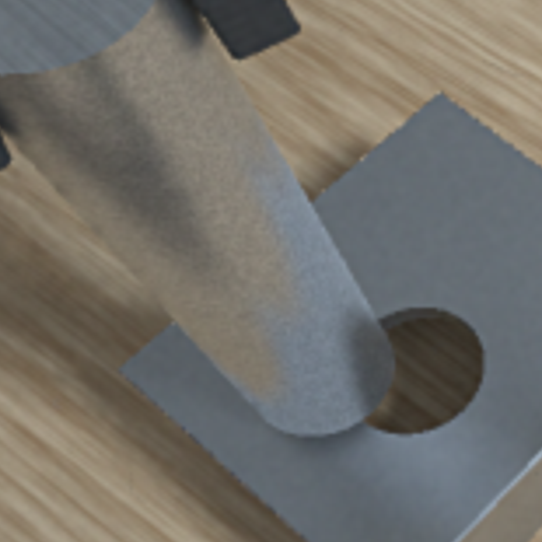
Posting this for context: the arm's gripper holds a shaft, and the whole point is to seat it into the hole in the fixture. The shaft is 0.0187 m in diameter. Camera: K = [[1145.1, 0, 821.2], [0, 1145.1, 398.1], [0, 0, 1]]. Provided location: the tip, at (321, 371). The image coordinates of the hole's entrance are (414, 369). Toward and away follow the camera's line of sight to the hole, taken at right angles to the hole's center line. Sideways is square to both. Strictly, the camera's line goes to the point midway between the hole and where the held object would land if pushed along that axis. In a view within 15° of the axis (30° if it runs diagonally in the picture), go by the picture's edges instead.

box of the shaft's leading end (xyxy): [247, 309, 394, 435]
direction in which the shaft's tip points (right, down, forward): [-0.08, 0.42, 0.91]
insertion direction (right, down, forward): [-0.02, 0.39, 0.92]
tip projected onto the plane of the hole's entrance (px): (327, 377)
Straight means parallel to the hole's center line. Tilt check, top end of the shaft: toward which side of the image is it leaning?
Right
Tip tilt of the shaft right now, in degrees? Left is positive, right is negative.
+4°
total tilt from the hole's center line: 4 degrees
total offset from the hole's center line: 11 mm
